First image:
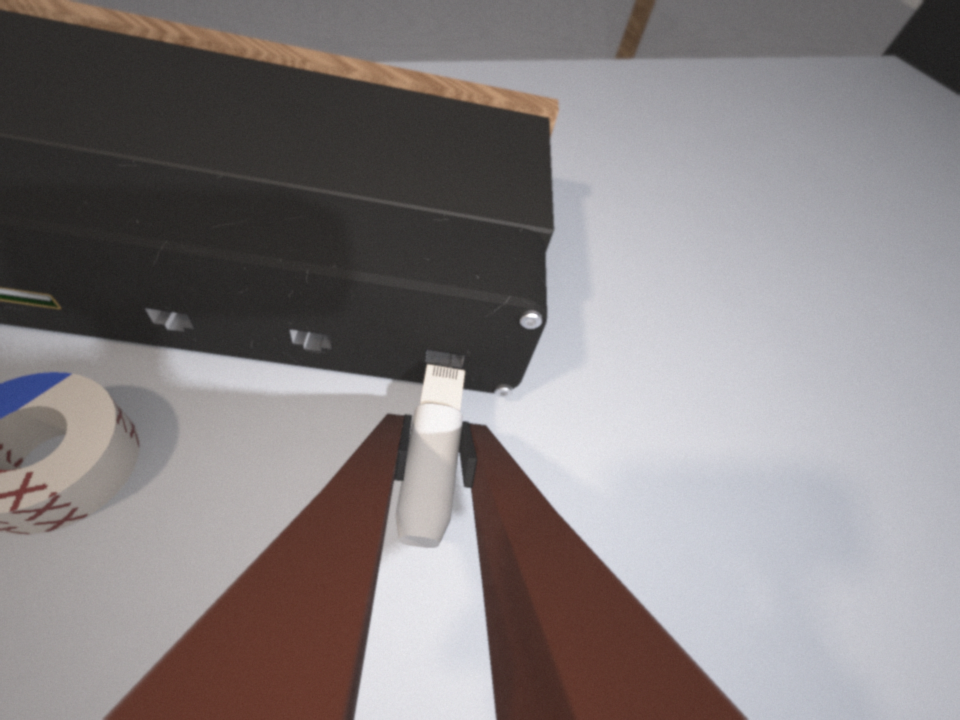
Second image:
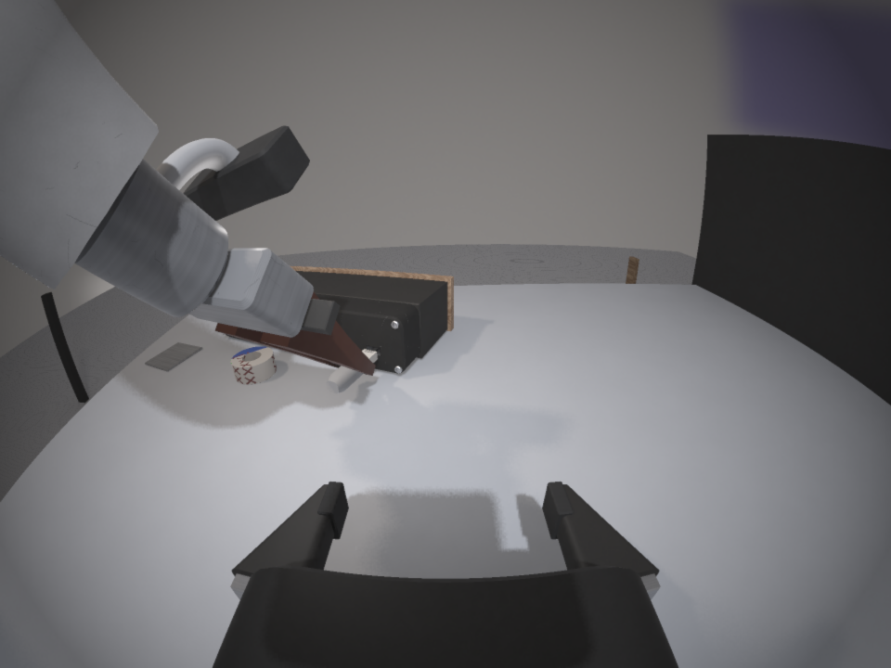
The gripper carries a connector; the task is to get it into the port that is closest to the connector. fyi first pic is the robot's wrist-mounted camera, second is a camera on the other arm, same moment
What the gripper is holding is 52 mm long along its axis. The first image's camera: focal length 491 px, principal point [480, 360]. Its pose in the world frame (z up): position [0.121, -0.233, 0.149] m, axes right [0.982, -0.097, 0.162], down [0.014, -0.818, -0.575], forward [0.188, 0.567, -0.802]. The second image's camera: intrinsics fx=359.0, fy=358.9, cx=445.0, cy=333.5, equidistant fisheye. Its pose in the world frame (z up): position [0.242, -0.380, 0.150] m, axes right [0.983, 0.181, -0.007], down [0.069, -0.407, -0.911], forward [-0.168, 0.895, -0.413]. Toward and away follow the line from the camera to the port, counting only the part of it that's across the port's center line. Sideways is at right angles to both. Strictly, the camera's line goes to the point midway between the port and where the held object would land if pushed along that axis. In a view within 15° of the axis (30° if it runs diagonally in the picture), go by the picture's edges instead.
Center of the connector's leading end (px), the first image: [444, 372]
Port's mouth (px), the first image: [444, 359]
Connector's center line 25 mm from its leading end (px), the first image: [433, 445]
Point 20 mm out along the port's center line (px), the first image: [437, 413]
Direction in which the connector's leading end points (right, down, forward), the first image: [0.08, -0.81, 0.58]
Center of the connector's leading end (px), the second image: [371, 353]
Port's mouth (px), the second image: [373, 350]
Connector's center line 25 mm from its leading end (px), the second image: [353, 368]
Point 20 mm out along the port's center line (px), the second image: [360, 362]
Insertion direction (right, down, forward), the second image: [0.34, -0.39, 0.86]
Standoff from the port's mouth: 5 mm
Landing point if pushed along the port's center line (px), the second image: [374, 351]
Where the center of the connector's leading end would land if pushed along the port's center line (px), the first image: [446, 359]
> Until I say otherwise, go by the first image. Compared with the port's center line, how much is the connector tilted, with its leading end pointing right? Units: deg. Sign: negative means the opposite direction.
1
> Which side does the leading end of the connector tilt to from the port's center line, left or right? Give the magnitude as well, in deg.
1 degree right
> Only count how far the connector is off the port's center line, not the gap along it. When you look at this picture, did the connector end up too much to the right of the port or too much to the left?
right
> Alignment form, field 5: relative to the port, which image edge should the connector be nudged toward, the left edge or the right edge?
Left edge
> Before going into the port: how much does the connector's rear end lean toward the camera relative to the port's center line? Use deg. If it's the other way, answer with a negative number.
0
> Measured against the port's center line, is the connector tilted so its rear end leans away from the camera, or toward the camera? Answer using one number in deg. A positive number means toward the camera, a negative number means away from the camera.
0
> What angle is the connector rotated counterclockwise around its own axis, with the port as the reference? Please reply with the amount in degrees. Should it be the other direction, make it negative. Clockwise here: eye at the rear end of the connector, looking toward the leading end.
-1
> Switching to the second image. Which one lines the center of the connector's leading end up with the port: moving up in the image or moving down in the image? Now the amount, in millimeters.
1 mm up
